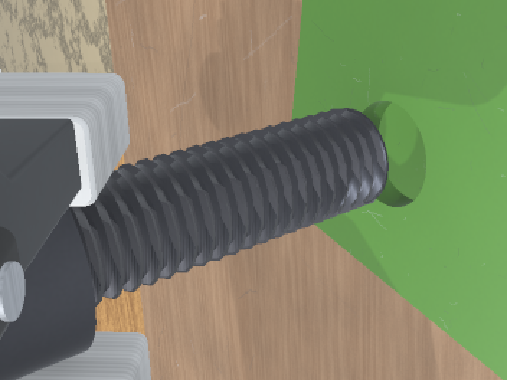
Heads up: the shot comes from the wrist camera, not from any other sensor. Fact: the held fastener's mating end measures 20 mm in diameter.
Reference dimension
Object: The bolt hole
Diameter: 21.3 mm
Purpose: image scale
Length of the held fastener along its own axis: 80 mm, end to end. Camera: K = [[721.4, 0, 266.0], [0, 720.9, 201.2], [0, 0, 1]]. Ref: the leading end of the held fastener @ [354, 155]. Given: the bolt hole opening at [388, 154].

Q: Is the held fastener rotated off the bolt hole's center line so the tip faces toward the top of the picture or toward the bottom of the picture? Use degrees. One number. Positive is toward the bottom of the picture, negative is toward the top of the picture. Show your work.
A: Tip at [354, 155]
50 mm back along its center line: [125, 228]
If it were straight, that would be at [111, 210]
The difference has a component of 19.9 px toward the bottom of the picture
At about 6.25 px/mm, that's 19.9 / 6.25 = 3.2 mm
Its tail end leans asin(3.2 / 50) = 4° that way, so its tip points toward the top of the picture
Answer: -4

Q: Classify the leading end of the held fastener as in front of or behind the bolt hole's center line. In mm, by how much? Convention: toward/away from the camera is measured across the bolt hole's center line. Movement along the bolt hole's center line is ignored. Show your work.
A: Tip at [354, 155], bolt hole at [388, 154]
Gap along the axis ≈ 5.6 mm
Pushed straight in, it lands at [376, 150]
Its miss has a component of 10.5 px away from the viewer
Scale that way ≈ 3.22 px/mm
Offset = 10.5 / 3.22 = 3.3 mm
Answer: Behind, 3.3 mm

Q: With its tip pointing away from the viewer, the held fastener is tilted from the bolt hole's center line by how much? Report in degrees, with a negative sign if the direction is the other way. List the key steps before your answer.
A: If it were straight, the held fastener would be seen about 53° from end-on
It's seen about 48° from end-on
Its tail end leans 53 - 48 = 5° toward the viewer, so its tip points away from the viewer
Answer: 5
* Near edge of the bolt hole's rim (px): [424, 146]
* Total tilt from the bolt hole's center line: 6 degrees
